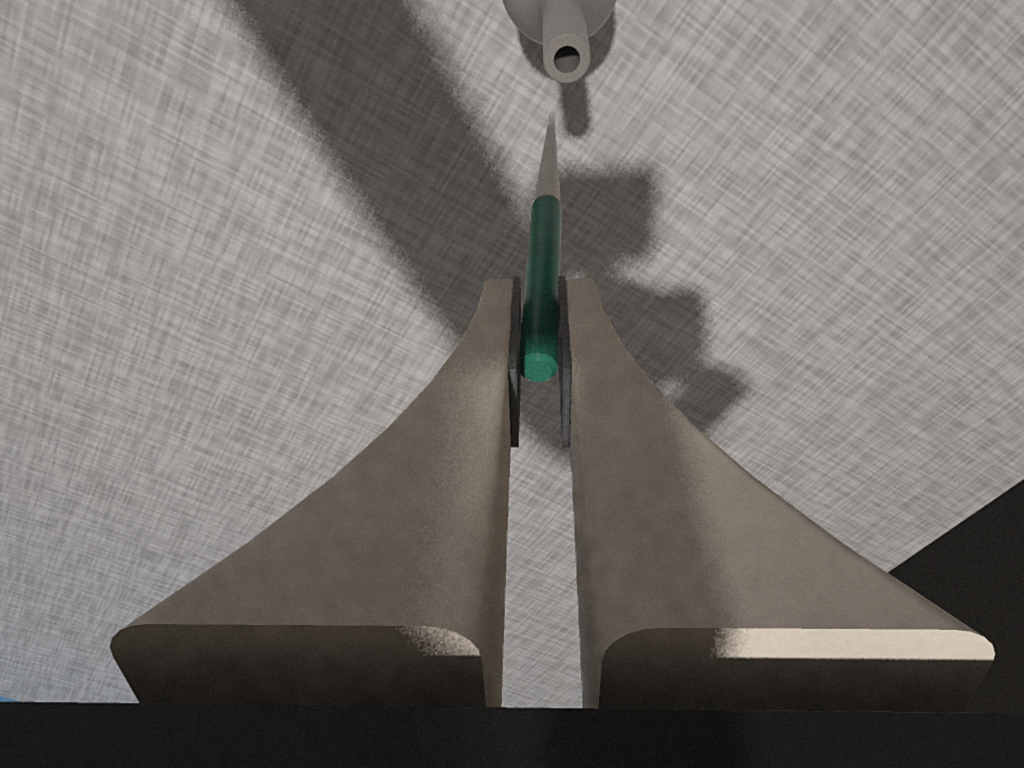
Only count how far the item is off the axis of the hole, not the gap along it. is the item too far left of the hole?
yes
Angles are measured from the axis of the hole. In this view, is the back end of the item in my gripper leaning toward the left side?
Yes
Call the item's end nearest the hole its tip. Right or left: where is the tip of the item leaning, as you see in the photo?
right
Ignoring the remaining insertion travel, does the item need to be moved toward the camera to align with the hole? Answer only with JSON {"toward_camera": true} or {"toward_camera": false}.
{"toward_camera": true}
